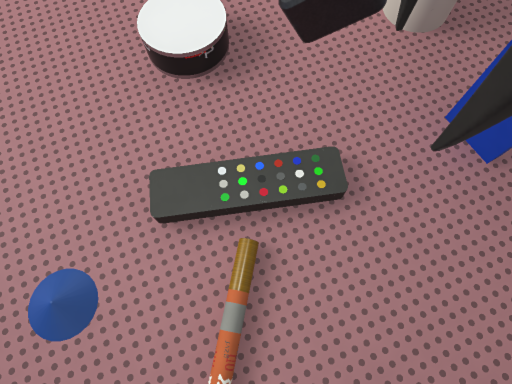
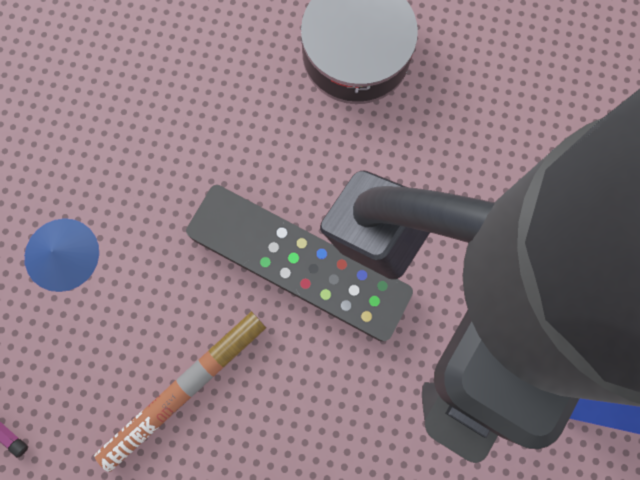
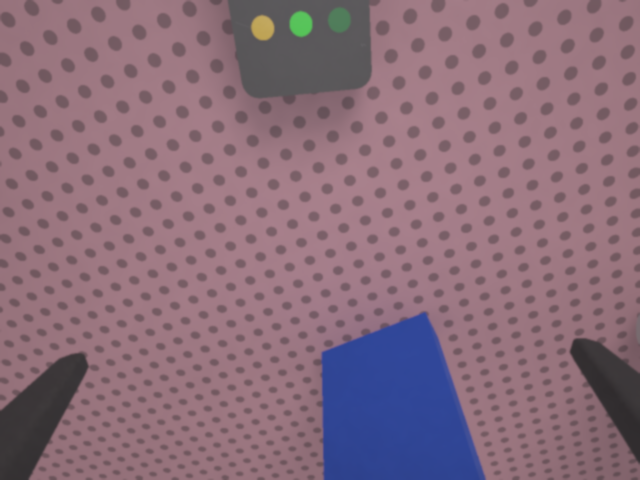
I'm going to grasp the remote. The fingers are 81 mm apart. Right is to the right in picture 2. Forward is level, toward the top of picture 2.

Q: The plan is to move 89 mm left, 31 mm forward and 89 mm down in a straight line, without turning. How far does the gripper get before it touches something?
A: All the way
